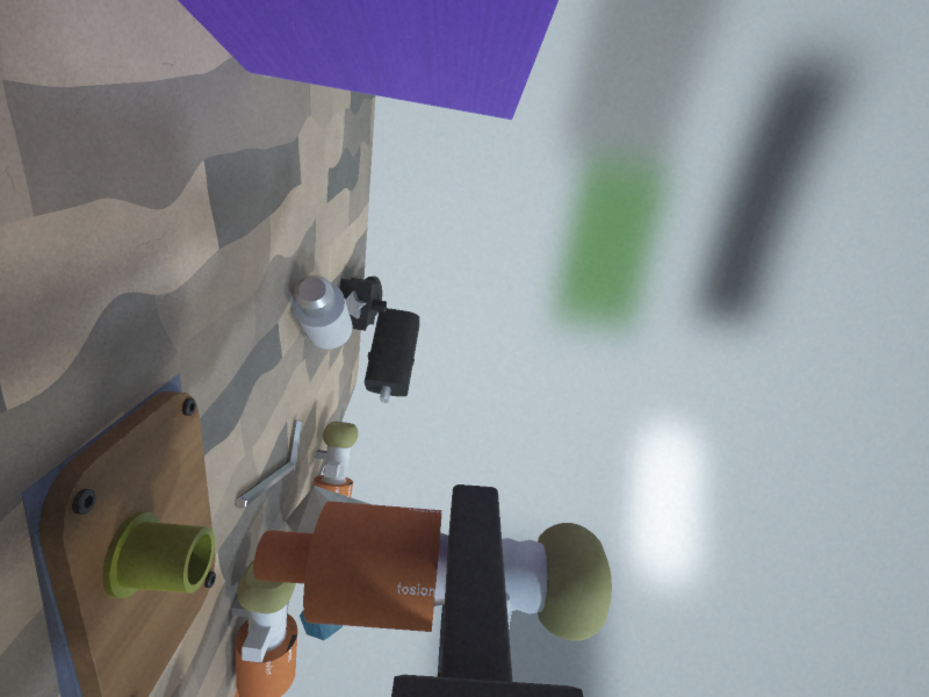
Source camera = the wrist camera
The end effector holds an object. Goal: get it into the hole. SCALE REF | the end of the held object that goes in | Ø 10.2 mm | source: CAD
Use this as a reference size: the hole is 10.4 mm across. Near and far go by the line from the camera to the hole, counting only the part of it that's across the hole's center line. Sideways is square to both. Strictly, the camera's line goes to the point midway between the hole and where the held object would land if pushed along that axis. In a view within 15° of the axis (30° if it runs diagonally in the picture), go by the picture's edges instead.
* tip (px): (262, 554)
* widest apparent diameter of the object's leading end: 49 px
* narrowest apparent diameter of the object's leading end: 14 px
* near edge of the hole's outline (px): (189, 558)
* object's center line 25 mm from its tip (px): (376, 563)
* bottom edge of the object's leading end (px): (257, 578)
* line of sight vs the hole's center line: 67°
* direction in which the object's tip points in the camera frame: [-1.00, -0.09, -0.02]
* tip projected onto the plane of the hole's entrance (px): (198, 549)
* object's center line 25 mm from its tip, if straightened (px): (376, 563)
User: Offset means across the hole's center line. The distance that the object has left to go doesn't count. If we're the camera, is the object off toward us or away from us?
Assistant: toward us
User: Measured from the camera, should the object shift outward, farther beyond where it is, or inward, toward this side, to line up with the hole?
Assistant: Outward
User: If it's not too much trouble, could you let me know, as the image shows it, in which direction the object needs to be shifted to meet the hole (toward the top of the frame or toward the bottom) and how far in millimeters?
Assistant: Toward the bottom of the frame, 1.9 mm
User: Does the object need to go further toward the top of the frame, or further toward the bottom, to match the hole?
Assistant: Further toward the bottom
